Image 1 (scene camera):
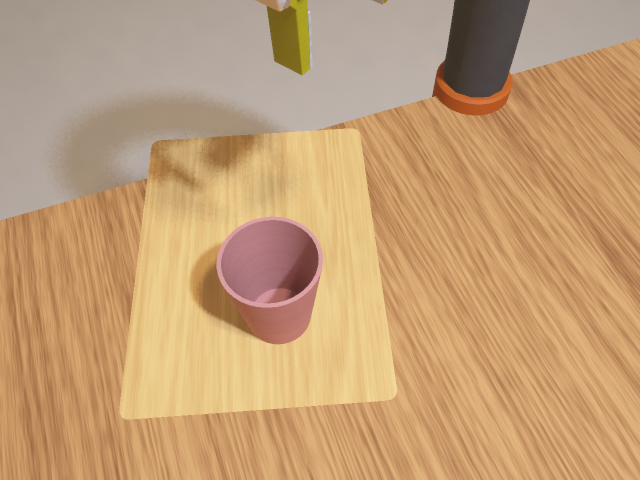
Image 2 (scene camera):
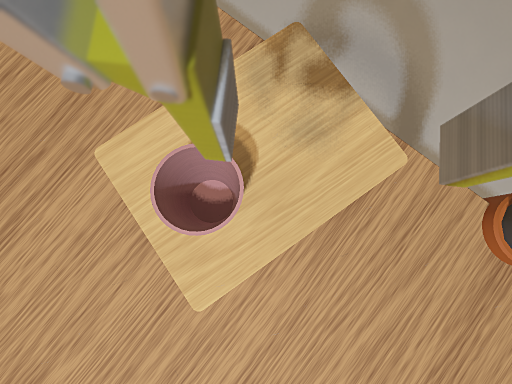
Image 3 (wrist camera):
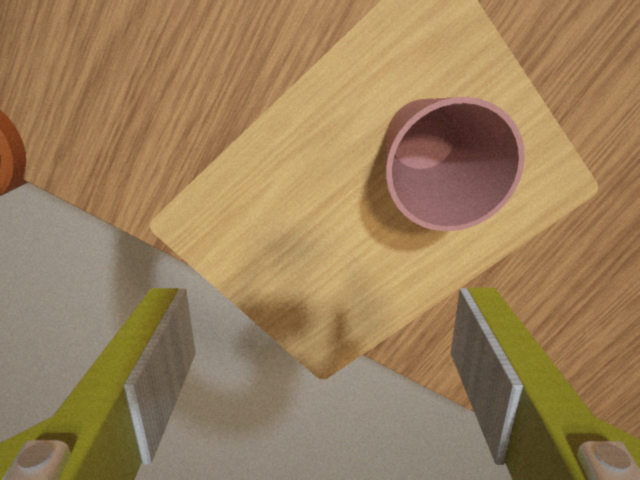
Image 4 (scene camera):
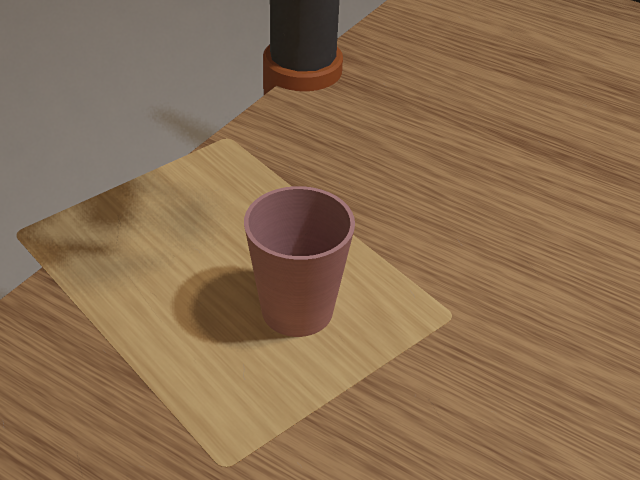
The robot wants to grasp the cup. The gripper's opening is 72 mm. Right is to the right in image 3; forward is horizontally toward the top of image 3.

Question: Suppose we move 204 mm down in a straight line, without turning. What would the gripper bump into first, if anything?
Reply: The cup
